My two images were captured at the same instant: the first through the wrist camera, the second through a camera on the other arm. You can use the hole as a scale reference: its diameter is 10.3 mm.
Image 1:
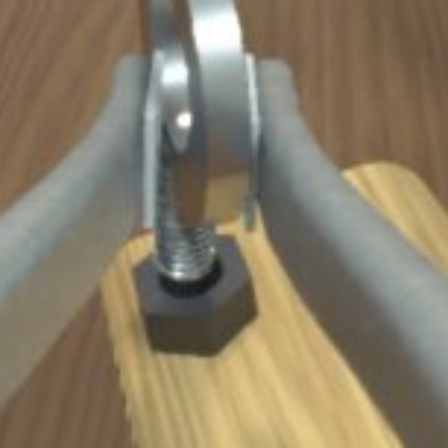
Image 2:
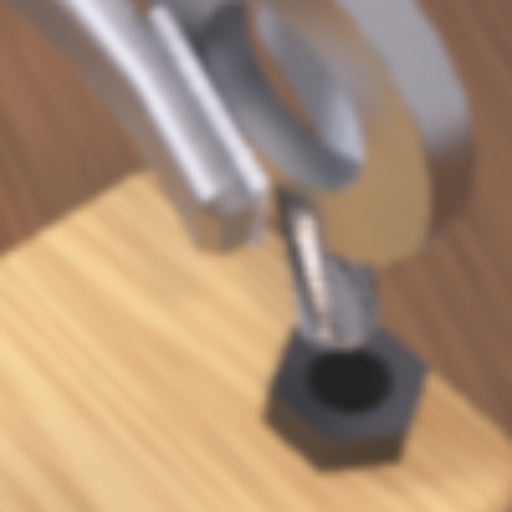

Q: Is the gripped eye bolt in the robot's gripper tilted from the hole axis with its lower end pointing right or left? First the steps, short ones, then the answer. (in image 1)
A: Lower end at [184, 254]
30 mm back along its center line: [187, 102]
If it were straight, that would be at [151, 82]
The difference has a component of 31.3 px right
At about 6.72 px/mm, that's 31.3 / 6.72 = 4.7 mm
Its upper end leans asin(4.7 / 30) = 9° that way, so its lower end points left
Final answer: left

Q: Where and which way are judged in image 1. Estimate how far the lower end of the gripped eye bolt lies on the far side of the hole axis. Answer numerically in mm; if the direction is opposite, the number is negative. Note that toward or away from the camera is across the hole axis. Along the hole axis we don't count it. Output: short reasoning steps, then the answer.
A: Image 1: lower end at [184, 254], hole at [190, 272]
Image 2: lower end at [339, 319], hole at [349, 377]
Let g be the gap along the axis, d the offset away from image 1's camera, and s the offset to the right in image 1
s ≈ -0.5 mm
In image 1 it looks 2.5 mm out along the axis: 0.78 g + 0.63 d = 2.5
In image 2 it looks 6.5 mm out along the axis: 0.61 g - 0.51 d - 0.61 s = 6.5
Solving: g = 6.6 mm, d = -4.2 mm
Final answer: -4.2

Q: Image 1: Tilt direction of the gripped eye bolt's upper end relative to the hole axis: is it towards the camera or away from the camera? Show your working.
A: If it were straight, the gripped eye bolt would be seen about 52° from end-on
It's seen about 41° from end-on
Its upper end leans 52 - 41 = 11° towards the camera, so its lower end points away from the camera
Final answer: towards
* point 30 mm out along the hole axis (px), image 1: [158, 105]
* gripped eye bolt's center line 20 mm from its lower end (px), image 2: [320, 202]
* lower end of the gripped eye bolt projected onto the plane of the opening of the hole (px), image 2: [331, 352]
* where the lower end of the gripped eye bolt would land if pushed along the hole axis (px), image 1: [191, 291]

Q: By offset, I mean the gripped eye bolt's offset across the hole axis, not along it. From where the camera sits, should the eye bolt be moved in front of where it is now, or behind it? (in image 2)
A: in front

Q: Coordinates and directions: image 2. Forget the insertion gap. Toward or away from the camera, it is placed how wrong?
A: Too far away from the camera

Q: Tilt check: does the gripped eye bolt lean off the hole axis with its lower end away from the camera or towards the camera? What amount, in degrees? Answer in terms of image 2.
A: 1° towards
